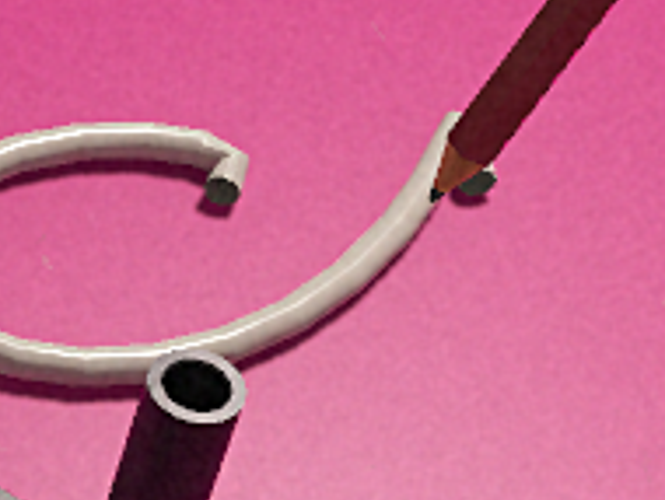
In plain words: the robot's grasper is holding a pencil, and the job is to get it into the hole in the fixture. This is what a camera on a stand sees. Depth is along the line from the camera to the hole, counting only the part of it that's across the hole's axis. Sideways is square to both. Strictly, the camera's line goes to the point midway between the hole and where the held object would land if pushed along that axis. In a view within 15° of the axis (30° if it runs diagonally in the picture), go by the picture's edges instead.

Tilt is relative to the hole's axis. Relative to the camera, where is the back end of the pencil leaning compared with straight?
Away from the camera
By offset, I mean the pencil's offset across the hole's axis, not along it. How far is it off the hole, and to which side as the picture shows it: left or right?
20 mm to the right
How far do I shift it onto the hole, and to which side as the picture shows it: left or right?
20 mm to the left
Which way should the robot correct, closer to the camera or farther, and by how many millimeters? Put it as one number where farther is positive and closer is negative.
-22 mm
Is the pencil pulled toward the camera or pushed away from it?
pushed
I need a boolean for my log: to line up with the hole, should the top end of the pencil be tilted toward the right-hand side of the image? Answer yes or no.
no
